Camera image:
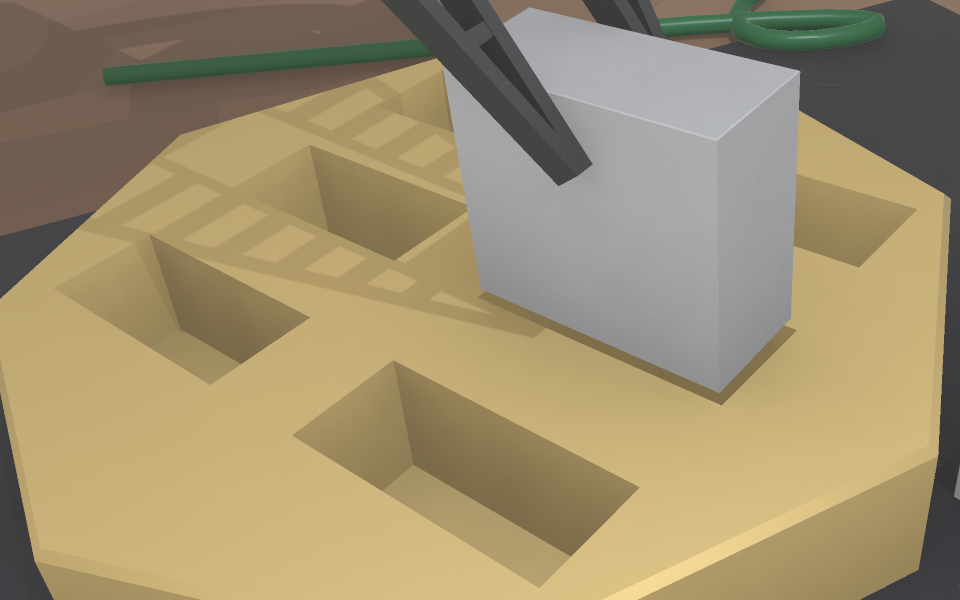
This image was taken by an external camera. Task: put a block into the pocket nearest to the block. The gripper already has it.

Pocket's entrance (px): (630, 313)
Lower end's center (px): (628, 303)
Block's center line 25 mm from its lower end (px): (621, 196)
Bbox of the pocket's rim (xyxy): [477, 238, 796, 405]
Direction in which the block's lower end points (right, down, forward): [0.14, 0.78, 0.61]
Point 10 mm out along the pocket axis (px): (628, 271)
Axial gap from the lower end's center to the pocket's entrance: 2.3 mm
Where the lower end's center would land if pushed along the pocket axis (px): (629, 313)
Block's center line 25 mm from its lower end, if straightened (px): (624, 193)

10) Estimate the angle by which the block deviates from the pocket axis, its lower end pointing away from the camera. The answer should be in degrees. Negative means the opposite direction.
2

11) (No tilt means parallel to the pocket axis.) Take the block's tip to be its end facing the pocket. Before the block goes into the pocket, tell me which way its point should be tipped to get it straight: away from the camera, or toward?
Toward

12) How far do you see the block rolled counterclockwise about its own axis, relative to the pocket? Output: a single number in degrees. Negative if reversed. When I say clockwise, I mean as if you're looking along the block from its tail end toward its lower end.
0

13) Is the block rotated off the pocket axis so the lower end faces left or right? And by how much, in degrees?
1 degree right
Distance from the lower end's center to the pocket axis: 0.2 mm
